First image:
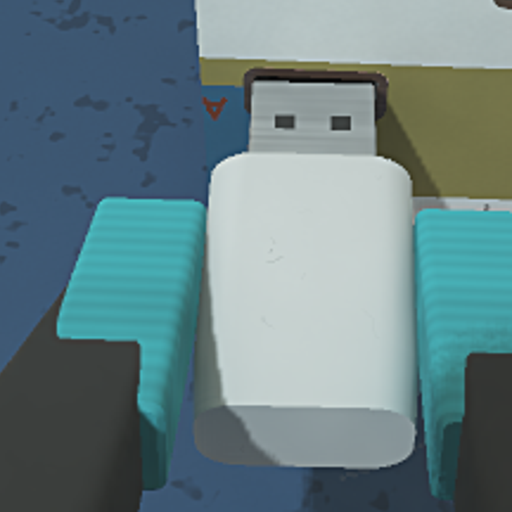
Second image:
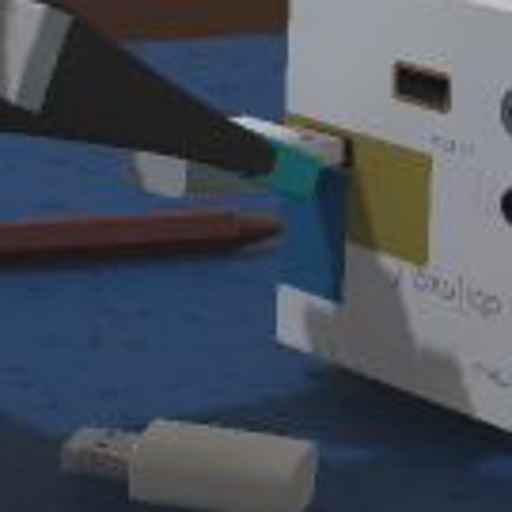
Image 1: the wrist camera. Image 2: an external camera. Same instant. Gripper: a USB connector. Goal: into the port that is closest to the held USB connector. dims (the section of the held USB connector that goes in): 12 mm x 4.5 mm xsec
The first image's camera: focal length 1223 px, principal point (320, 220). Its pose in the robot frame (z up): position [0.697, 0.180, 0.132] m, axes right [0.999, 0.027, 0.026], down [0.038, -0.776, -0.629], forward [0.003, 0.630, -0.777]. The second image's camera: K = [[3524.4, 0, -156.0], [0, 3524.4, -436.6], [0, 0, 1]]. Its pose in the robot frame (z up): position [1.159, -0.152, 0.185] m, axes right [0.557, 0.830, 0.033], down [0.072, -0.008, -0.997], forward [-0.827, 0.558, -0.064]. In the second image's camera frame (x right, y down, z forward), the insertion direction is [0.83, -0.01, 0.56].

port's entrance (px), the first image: (315, 94)
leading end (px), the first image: (313, 97)
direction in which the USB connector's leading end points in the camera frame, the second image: [0.82, 0.01, 0.57]
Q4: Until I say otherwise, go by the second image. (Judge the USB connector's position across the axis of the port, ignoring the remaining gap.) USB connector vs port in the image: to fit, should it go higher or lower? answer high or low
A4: low
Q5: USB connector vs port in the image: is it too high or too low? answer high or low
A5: high
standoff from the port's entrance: 1.2 mm
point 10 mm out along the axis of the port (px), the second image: (284, 154)
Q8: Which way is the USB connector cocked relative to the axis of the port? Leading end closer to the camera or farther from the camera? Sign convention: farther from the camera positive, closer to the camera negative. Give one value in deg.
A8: 1
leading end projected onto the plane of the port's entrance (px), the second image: (326, 144)
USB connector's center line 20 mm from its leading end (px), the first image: (309, 254)
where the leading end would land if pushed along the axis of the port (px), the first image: (313, 88)
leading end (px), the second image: (321, 144)
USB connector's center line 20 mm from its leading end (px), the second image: (235, 154)
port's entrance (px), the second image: (327, 148)
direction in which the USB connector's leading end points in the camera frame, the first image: [0.02, -0.77, 0.64]
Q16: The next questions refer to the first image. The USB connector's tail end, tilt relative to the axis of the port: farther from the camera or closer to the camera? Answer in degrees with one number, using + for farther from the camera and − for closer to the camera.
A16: -1
